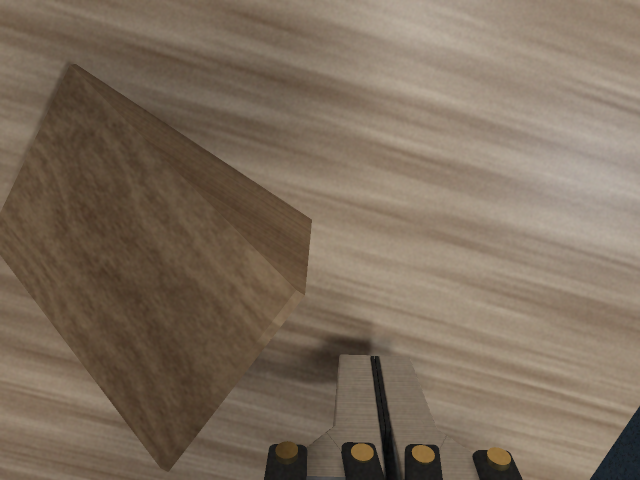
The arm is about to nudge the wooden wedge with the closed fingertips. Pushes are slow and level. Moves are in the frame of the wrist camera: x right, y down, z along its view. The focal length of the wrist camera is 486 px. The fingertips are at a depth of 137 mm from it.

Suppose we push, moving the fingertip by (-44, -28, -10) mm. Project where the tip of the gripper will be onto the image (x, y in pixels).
(206, 297)

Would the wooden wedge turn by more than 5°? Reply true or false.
false

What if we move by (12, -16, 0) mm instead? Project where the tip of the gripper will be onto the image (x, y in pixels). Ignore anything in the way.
(413, 333)

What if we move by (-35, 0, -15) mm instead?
(241, 408)

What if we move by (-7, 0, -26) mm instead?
(353, 425)
